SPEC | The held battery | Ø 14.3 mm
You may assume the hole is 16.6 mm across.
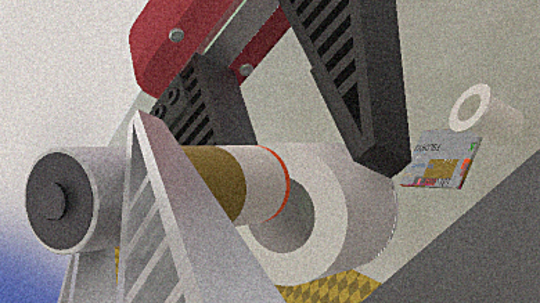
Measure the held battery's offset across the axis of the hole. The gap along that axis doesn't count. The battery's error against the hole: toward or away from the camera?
Toward
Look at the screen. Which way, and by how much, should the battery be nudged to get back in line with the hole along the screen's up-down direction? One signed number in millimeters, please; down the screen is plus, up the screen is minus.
+6.5 mm
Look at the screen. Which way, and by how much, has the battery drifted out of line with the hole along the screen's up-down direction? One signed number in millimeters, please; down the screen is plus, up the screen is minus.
-6.5 mm
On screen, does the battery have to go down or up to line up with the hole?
Down
